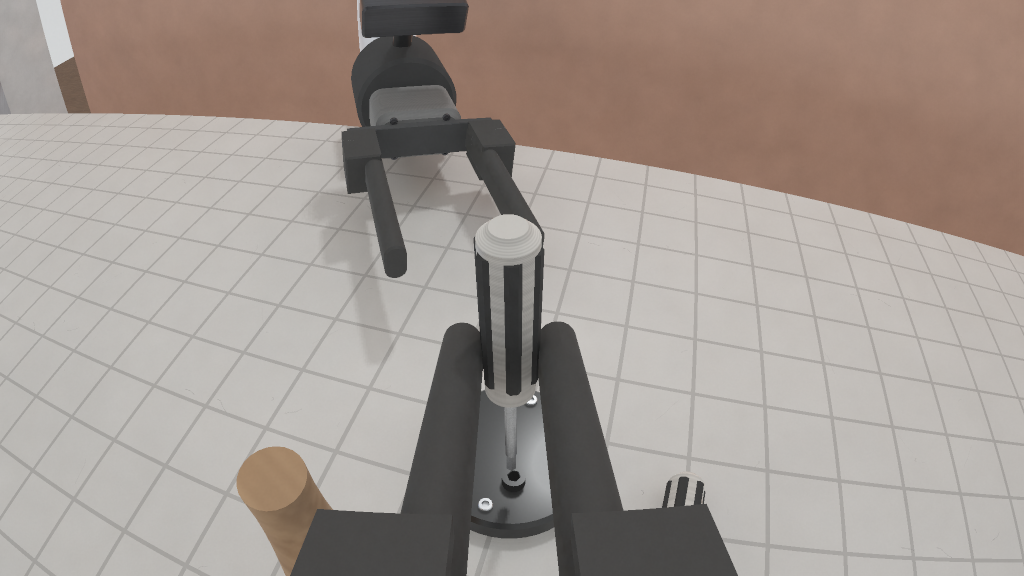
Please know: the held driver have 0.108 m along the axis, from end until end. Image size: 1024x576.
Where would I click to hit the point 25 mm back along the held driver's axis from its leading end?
(510, 430)
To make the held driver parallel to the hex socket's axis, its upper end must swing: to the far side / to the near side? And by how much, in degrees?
2.2° to the far side
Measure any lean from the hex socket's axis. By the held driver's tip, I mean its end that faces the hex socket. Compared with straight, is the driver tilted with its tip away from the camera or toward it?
It's tilted with its tip away from the camera.
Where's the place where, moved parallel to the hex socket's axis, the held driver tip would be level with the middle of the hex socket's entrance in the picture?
(510, 481)
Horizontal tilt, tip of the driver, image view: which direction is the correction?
Left
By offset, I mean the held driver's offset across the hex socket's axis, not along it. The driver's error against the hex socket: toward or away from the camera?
Toward
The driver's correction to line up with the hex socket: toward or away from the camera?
Away
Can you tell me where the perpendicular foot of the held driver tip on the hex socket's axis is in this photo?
(514, 460)
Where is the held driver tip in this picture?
(511, 466)
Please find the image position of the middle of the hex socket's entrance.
(513, 475)
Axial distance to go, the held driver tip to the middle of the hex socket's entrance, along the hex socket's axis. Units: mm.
11.8 mm
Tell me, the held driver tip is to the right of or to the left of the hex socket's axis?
left
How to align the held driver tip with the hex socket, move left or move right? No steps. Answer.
right
